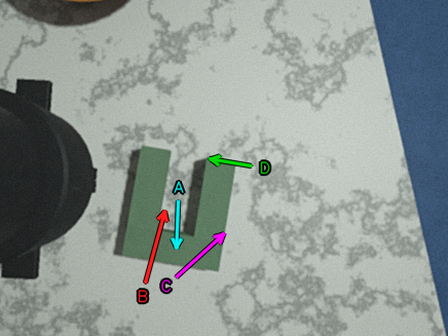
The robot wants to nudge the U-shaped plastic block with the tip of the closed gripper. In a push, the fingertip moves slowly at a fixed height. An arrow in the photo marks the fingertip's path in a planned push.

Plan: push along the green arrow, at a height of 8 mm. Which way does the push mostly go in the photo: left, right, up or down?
left

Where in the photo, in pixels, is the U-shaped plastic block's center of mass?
[178, 212]

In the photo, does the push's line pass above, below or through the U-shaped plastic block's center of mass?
Above it

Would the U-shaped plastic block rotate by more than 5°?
Yes.
